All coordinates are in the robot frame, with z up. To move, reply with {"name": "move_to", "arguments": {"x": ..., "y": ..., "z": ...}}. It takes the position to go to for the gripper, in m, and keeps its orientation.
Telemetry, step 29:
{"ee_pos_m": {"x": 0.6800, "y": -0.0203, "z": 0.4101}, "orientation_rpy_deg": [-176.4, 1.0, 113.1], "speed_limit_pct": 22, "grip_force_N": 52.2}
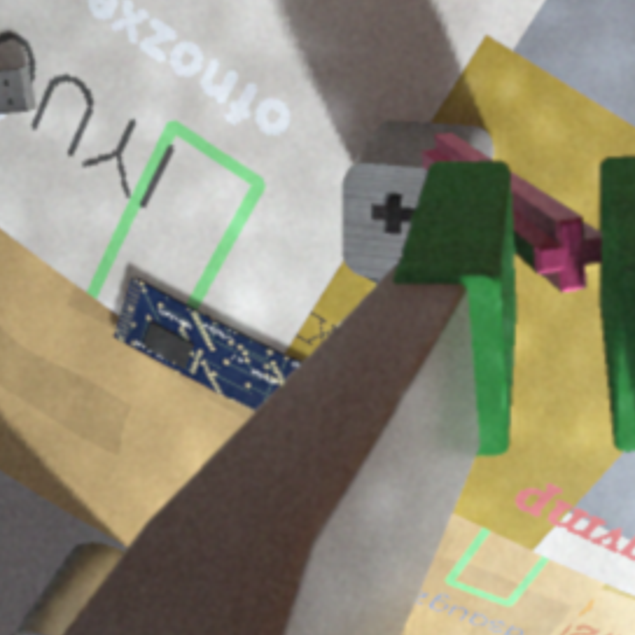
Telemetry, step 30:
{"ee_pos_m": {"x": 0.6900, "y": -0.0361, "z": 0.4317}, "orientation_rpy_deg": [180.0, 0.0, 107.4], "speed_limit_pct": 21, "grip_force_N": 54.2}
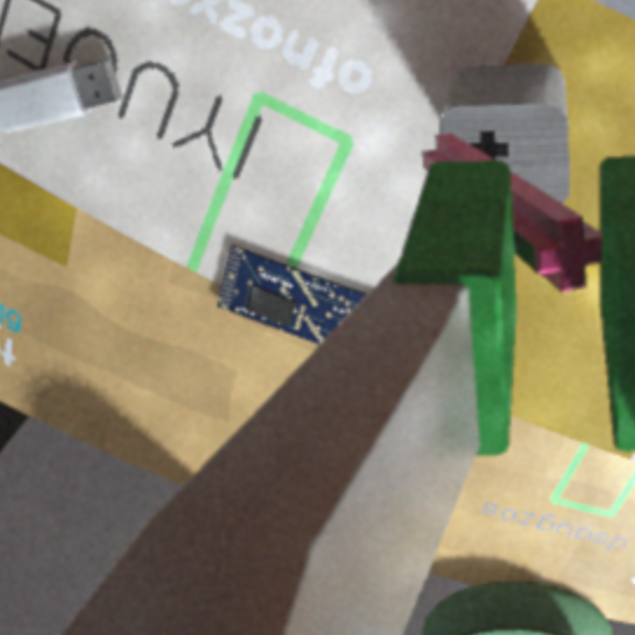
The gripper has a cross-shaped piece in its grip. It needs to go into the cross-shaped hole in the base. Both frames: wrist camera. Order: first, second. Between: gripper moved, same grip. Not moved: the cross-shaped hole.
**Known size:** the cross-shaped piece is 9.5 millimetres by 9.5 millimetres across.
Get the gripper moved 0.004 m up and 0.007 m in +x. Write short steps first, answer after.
Now at {"x": 0.6900, "y": -0.0361, "z": 0.4317}
Move by {"x": 0.0070, "y": 0.0000, "z": 0.0040}
x: 0.6900 + 0.0070 = 0.6970
y: -0.0361 + 0.0000 = -0.0361
z: 0.4317 + 0.0040 = 0.4357
=> {"name": "move_to", "arguments": {"x": 0.6970, "y": -0.0361, "z": 0.4357}}
